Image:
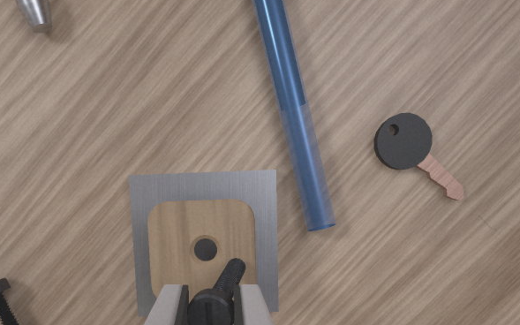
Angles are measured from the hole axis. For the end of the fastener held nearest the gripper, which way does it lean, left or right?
left
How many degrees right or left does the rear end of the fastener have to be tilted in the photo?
11.7° right.
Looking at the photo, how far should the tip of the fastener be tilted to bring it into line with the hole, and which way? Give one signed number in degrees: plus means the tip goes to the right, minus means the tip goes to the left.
-11.7°
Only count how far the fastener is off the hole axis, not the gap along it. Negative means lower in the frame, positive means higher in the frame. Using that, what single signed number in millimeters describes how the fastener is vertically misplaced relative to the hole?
-5 mm
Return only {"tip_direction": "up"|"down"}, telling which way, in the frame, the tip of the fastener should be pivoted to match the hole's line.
{"tip_direction": "down"}
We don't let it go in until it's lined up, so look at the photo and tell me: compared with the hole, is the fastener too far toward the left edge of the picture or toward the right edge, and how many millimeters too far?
Toward the right edge, 10 mm
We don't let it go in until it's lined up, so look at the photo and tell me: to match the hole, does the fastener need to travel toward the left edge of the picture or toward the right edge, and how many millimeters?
Toward the left edge, 10 mm
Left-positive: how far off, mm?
-10 mm
